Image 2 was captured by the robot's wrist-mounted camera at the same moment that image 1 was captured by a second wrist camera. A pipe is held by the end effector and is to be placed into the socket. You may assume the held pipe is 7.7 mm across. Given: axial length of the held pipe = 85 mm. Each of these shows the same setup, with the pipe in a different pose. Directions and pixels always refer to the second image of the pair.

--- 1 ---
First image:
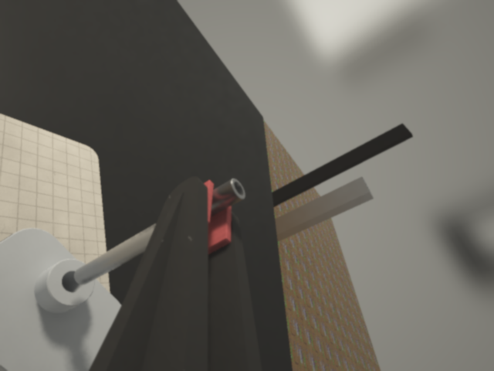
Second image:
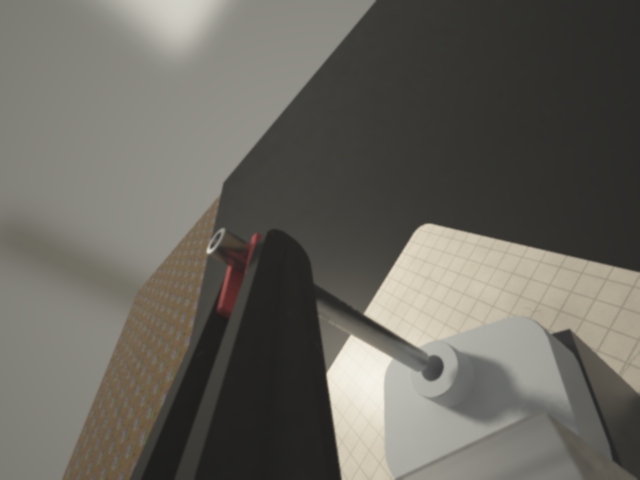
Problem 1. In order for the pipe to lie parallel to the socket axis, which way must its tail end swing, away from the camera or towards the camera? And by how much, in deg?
0.0 degrees

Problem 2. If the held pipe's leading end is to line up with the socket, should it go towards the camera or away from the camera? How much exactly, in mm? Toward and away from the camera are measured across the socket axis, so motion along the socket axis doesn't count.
away, 0.2 mm

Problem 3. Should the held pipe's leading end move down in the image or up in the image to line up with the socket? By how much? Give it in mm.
up, 0.2 mm

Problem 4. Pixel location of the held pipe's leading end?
(419,361)

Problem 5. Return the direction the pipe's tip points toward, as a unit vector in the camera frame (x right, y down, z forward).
[0.73, 0.51, 0.46]

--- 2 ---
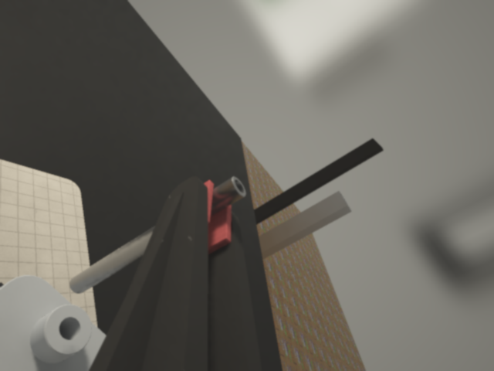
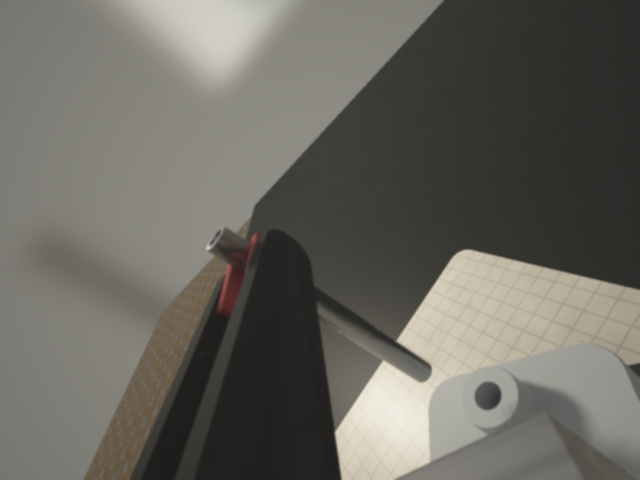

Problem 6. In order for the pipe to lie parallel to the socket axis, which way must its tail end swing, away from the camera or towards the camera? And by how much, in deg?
away, 2.1 degrees

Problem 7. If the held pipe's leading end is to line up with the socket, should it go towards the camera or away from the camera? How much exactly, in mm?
towards, 12.6 mm

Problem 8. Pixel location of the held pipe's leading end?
(422,371)

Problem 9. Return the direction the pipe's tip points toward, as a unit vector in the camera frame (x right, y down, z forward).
[0.73, 0.54, 0.41]

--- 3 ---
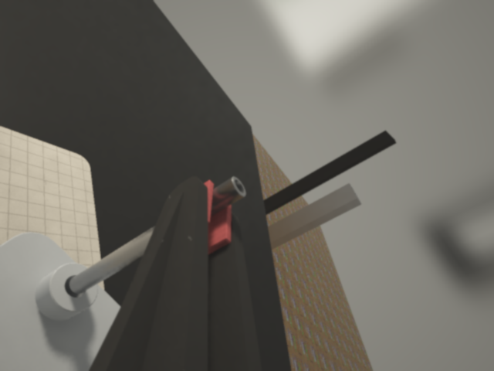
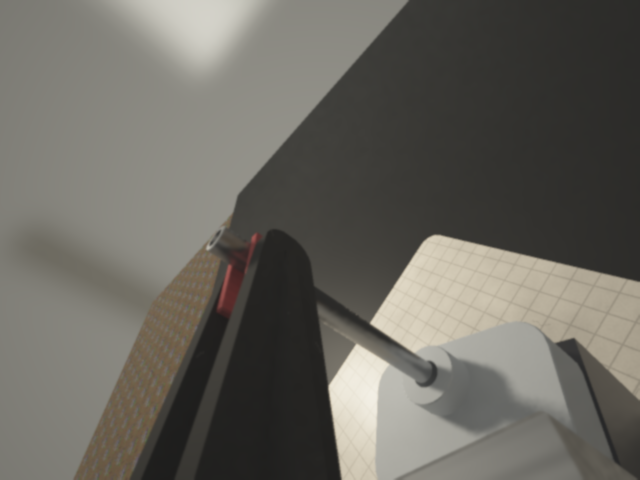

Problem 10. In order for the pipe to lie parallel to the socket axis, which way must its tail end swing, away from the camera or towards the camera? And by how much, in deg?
0.0 degrees

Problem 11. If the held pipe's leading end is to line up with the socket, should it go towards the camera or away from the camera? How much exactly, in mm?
0.0 mm

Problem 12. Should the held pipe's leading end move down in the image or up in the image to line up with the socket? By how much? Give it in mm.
0.0 mm

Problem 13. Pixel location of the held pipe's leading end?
(422,371)

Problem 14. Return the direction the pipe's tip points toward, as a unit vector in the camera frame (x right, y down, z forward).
[0.73, 0.54, 0.41]

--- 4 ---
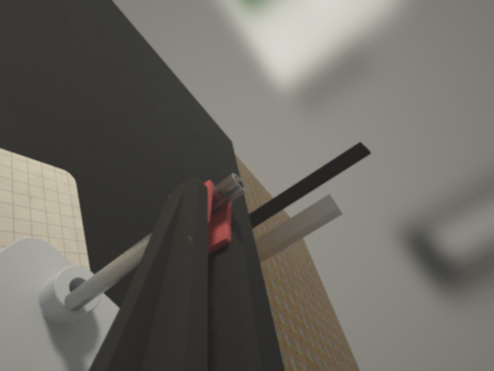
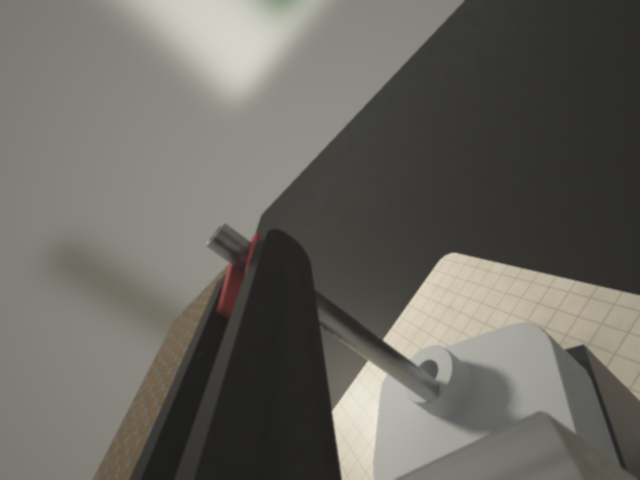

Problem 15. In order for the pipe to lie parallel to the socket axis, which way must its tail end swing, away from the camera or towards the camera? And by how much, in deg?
towards, 1.2 degrees

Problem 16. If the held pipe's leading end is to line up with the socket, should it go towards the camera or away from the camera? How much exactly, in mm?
away, 5.6 mm

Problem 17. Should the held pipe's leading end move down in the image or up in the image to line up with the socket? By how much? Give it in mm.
up, 3.8 mm

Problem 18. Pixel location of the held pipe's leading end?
(429,389)

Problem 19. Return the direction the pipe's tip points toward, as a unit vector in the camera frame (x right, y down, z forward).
[0.74, 0.59, 0.31]

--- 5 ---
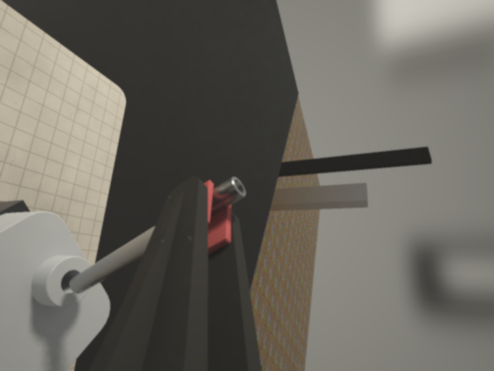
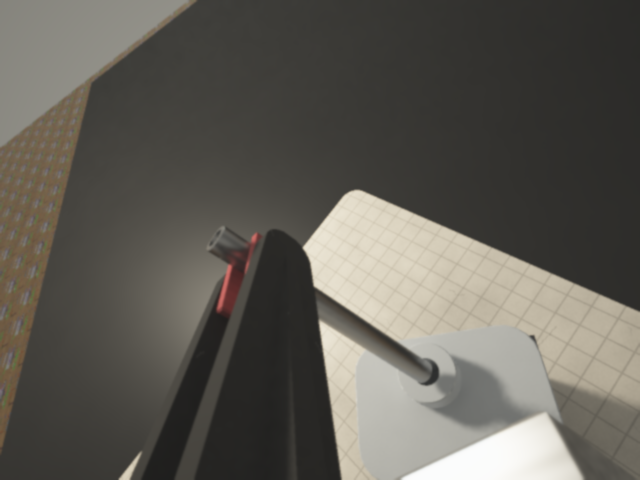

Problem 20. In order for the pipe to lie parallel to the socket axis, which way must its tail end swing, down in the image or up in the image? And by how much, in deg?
down, 13.4 degrees

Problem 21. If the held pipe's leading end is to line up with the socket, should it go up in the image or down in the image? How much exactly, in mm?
up, 1.3 mm

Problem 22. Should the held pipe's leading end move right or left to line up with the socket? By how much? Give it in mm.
left, 0.1 mm

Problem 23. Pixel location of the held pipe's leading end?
(422,371)

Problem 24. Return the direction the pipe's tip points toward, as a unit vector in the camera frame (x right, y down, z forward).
[0.73, 0.54, 0.41]
